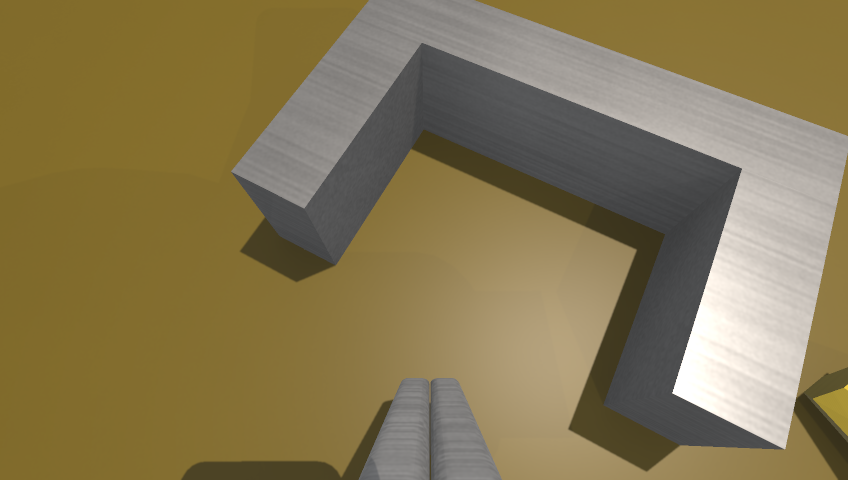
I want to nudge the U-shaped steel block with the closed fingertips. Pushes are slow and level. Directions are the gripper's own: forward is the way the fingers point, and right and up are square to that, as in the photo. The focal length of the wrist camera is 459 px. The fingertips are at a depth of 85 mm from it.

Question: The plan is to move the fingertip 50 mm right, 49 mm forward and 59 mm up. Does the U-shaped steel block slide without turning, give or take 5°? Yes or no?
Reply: No

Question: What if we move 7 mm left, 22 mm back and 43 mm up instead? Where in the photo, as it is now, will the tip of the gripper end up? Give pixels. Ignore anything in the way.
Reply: (369, 192)

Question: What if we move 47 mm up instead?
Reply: (428, 138)
